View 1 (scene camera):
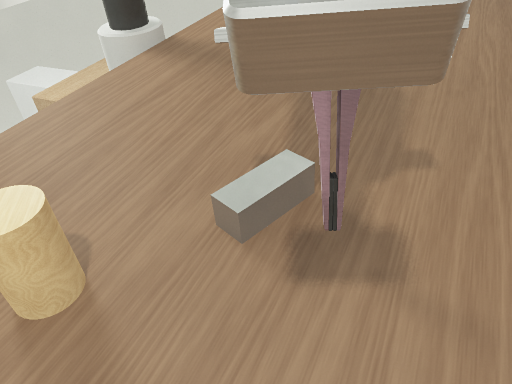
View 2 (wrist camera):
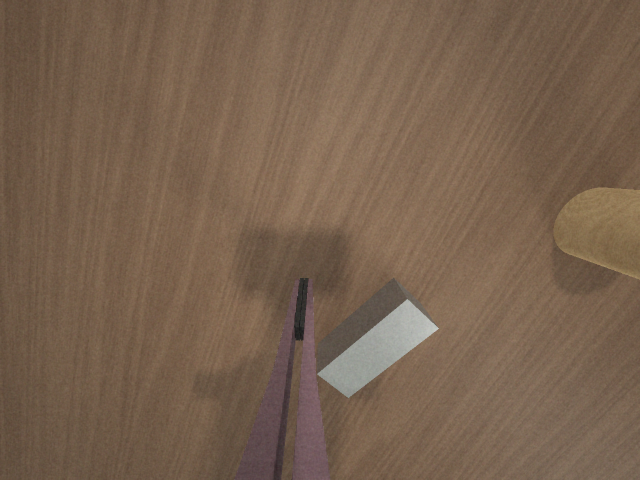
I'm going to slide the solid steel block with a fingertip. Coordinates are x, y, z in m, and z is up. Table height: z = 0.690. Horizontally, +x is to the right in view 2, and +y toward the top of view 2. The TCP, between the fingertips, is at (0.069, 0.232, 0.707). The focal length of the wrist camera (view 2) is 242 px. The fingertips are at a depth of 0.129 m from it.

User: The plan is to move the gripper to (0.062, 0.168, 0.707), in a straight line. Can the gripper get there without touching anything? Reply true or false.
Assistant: true

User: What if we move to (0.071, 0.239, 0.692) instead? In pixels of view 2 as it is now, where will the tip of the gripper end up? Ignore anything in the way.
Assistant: (310, 262)

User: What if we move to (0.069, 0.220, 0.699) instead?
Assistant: (305, 296)

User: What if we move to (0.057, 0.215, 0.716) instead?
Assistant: (282, 322)
